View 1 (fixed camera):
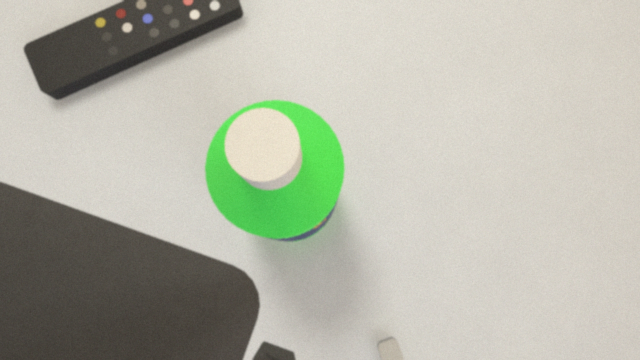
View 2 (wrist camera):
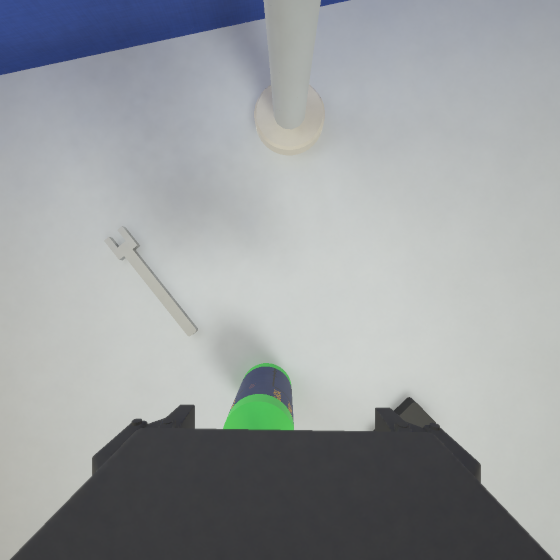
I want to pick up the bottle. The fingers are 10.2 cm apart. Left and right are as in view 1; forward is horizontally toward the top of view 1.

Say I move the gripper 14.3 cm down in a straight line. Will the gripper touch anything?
No.
